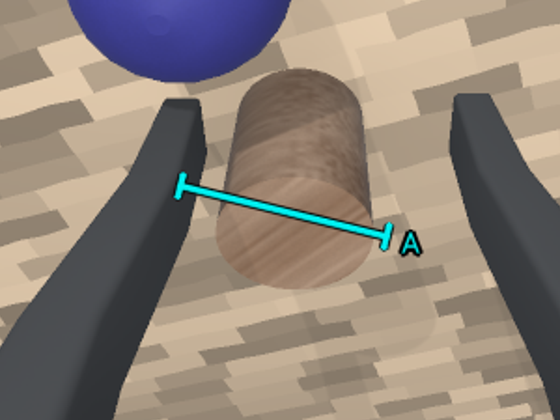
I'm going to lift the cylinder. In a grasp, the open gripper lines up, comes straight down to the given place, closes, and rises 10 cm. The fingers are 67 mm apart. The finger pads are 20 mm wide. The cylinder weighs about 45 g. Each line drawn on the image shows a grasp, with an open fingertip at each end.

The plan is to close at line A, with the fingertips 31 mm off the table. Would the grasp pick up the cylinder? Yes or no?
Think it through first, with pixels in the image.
Open fingertips: (180, 185) and (386, 236)
Way in: clear.
The fingers overlap it by 20 mm from their tips.
Width at the pads: 42 mm
Once gripped, the pads press on it about 10° from head-on.
Weight: about 45 g
Center of mass: (297, 172), 13 mm horizontally from the middle of where it's gripped
The pads can hold that.
Answer: Yes
